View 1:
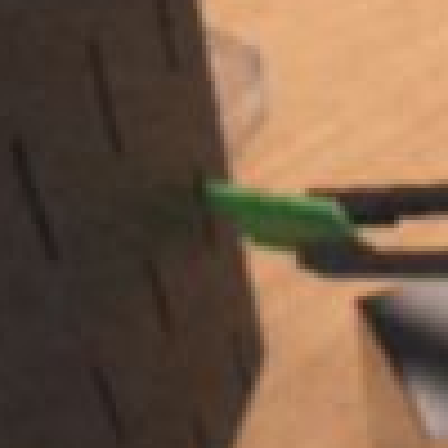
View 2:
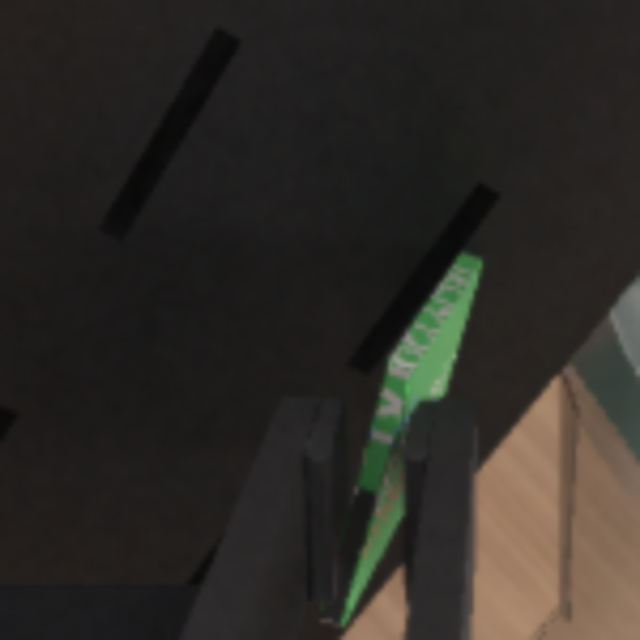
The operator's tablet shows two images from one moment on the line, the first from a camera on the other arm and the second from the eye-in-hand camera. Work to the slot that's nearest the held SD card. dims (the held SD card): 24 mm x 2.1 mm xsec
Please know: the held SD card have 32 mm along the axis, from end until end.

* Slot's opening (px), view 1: (204, 212)

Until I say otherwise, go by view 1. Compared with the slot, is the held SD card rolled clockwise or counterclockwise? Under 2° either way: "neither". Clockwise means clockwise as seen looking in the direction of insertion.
Counterclockwise
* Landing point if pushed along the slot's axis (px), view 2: (442, 352)

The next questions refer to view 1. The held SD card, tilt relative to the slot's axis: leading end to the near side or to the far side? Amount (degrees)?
16.7° to the far side
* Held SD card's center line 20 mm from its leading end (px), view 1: (306, 227)
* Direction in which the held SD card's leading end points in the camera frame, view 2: [0.15, -0.39, 0.91]
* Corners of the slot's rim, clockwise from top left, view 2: (478, 181), (502, 195), (367, 376), (345, 364)

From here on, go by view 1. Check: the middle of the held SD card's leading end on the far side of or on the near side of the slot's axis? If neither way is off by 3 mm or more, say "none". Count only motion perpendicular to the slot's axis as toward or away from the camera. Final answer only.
Far side

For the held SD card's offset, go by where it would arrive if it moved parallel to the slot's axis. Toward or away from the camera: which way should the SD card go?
Toward the camera
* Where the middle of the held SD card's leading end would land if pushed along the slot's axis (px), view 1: (217, 213)

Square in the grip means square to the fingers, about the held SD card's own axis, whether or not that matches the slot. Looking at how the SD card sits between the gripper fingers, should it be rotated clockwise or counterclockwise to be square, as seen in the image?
Counterclockwise

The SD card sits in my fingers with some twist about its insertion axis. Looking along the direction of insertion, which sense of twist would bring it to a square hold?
Counterclockwise
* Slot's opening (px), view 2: (421, 282)
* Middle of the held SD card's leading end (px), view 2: (440, 370)
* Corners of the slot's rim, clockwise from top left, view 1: (196, 164), (215, 249), (212, 257), (192, 171)
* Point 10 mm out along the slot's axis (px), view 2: (412, 342)
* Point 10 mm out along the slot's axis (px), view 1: (248, 217)
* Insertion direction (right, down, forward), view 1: [-0.98, -0.11, 0.16]
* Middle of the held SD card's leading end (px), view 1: (230, 214)
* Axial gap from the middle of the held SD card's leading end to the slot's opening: 3 mm
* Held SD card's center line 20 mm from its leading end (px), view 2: (396, 444)

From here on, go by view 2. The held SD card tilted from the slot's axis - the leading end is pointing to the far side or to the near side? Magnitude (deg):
14.6° to the far side

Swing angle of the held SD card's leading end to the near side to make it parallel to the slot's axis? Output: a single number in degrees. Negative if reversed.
14.6

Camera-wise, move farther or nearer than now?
Nearer

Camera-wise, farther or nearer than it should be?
Farther
